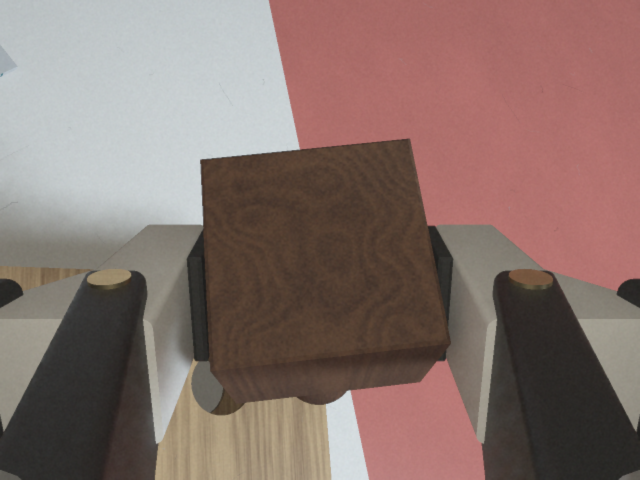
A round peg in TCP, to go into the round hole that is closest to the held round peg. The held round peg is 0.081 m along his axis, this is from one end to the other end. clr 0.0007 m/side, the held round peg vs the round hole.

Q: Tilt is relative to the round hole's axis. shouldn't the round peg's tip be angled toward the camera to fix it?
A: yes

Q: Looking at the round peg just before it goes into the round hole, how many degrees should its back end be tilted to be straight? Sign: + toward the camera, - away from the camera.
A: -28°

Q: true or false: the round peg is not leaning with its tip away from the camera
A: false

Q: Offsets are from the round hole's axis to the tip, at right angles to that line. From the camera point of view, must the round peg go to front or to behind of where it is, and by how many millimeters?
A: To front, 9.1 mm

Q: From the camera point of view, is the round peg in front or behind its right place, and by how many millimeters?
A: Behind, 9.1 mm

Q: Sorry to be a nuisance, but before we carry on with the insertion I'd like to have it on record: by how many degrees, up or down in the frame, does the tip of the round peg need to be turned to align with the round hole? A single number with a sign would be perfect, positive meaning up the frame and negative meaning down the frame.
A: +11°

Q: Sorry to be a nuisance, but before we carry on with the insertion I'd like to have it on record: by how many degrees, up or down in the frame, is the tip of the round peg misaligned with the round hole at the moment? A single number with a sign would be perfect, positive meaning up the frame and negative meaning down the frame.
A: -11°

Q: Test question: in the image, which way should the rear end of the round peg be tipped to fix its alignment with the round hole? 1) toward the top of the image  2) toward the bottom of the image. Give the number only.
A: 2
